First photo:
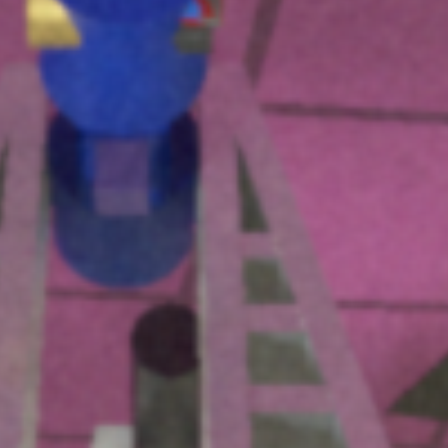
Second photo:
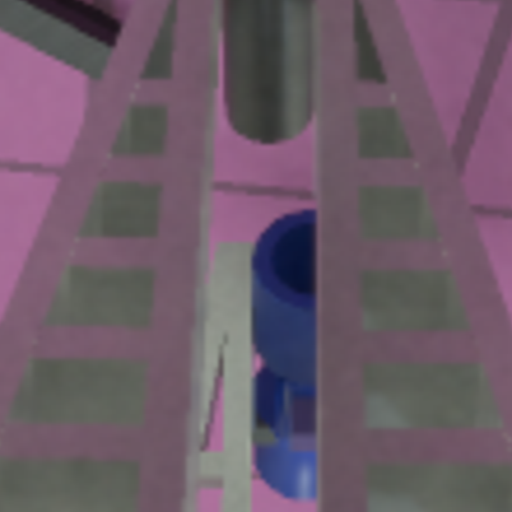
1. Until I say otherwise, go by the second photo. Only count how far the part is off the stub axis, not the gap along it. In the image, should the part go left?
Yes
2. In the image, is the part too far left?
No
